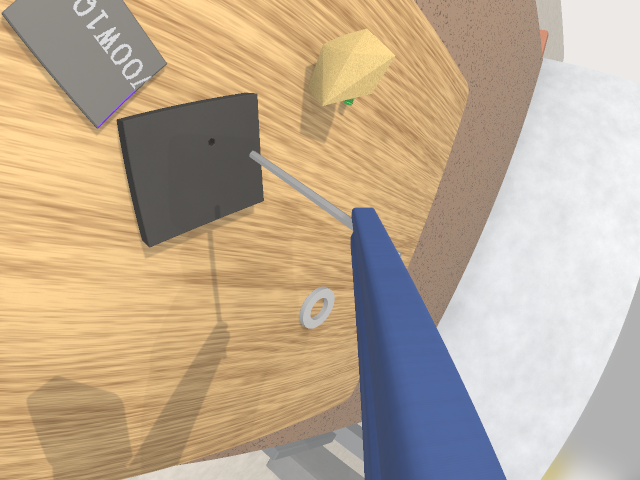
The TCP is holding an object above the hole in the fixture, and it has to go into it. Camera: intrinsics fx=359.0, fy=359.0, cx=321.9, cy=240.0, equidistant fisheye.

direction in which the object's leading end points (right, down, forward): [-0.67, -0.53, 0.52]
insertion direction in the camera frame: [-0.72, -0.35, 0.60]
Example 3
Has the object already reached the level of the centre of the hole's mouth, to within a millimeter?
no
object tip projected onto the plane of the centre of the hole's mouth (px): [211, 142]
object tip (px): [252, 154]
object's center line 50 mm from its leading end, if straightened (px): [360, 189]
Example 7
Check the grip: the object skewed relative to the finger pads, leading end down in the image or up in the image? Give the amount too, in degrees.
up, 11 degrees
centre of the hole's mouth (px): [211, 142]
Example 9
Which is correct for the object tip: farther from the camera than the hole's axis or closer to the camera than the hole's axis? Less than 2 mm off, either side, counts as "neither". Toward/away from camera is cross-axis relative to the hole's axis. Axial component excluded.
neither
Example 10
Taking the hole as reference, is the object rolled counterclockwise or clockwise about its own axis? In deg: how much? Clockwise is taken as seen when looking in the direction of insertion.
Unclear from this view: somewhere between 5 degrees clockwise and 35 degrees counterclockwise. I'd look again from closer, or from another side.
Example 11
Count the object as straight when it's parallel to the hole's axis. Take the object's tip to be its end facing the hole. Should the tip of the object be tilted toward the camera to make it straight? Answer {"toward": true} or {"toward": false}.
{"toward": false}
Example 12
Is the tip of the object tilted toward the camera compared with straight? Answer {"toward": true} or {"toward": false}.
{"toward": true}
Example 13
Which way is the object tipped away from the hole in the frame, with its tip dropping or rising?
rising
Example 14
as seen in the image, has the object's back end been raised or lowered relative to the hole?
it's been lowered.
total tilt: 11 degrees
